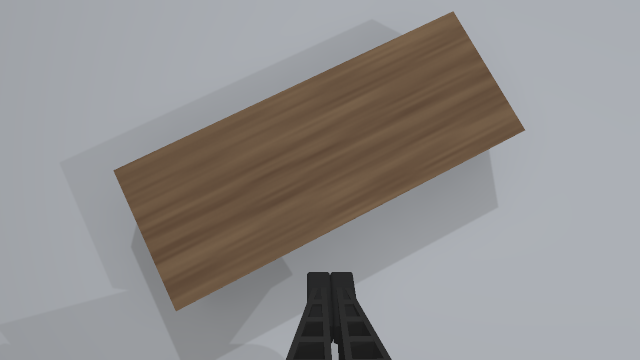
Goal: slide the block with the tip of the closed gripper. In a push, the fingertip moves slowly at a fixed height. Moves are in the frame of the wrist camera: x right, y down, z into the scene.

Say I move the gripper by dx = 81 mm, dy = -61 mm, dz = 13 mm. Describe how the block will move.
It slides along with almost no turn.
